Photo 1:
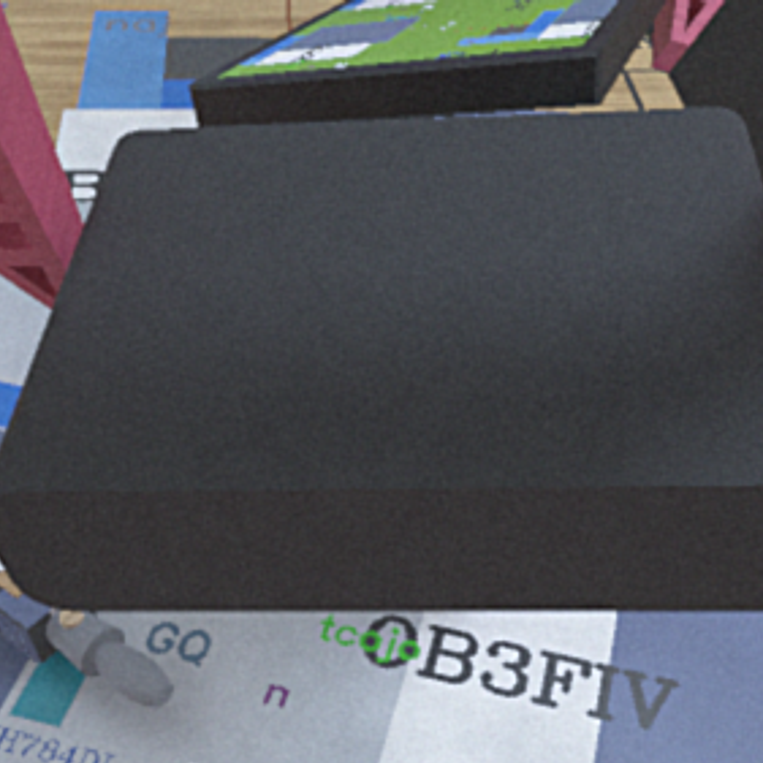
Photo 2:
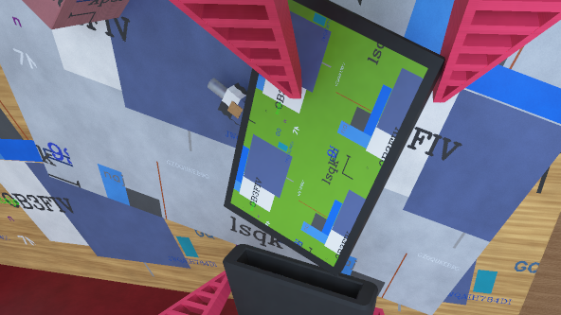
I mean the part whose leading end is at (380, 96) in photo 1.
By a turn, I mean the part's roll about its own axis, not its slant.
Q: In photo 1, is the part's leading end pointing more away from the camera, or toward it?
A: Toward
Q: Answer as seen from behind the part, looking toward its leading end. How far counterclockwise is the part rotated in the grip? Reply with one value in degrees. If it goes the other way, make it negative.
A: -22
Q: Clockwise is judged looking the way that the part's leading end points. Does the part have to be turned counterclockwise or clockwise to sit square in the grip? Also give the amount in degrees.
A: Counterclockwise, 22 degrees
